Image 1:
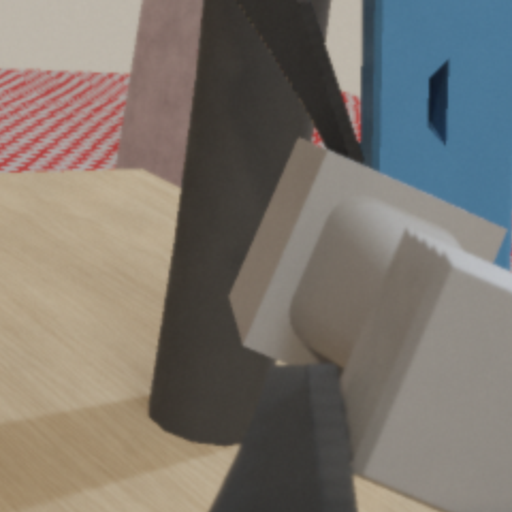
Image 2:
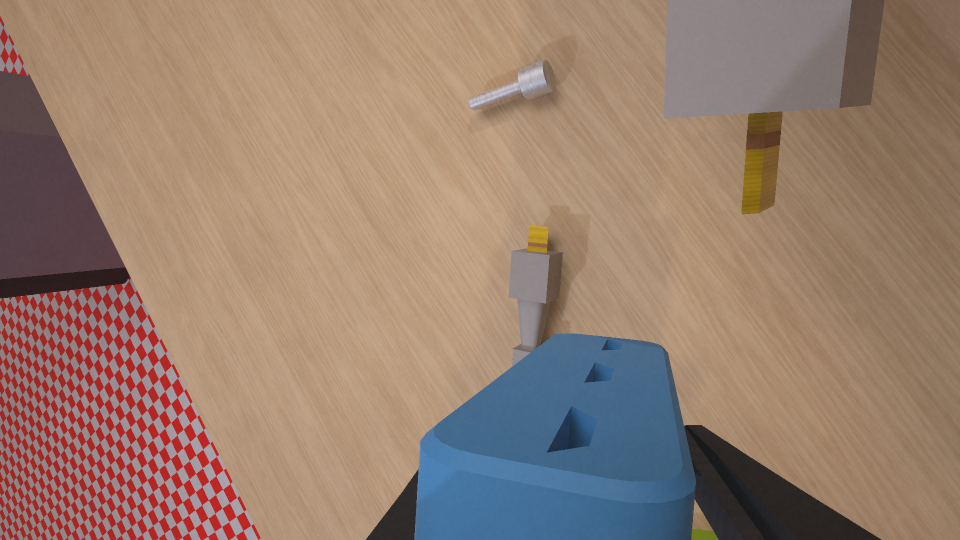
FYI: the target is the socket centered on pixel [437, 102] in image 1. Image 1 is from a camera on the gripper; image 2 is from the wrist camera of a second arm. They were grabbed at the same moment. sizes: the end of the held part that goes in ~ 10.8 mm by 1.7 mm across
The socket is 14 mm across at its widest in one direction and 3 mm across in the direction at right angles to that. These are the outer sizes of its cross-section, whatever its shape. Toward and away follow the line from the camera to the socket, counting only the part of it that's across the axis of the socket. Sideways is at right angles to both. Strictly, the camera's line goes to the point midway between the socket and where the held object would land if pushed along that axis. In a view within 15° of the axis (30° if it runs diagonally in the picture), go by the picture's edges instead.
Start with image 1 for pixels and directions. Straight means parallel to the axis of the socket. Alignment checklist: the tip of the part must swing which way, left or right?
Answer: right
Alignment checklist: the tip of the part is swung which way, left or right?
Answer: left
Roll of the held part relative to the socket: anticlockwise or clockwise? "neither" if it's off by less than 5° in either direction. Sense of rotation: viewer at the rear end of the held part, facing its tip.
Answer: clockwise
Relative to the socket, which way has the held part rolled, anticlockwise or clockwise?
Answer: clockwise
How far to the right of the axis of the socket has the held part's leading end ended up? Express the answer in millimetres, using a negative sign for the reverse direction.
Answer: -22
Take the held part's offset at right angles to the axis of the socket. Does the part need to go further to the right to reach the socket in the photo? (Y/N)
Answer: Y
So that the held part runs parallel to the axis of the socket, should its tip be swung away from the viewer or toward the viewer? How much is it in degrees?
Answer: toward, 12.7°
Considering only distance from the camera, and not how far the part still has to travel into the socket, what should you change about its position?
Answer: Move it closer to the camera
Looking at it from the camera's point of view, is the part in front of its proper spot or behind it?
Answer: behind
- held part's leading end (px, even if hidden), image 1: [323, 233]
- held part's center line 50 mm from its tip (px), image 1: [402, 313]
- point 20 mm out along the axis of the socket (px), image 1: [466, 145]
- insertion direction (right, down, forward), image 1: [-0.02, -0.24, 0.97]
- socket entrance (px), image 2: [601, 372]
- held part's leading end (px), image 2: [760, 208]
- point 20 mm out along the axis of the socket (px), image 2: [612, 224]
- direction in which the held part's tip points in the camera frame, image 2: [0.06, 0.96, 0.27]
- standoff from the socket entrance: 24 mm
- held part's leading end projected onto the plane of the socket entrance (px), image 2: [745, 375]
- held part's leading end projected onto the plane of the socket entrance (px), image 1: [309, 172]
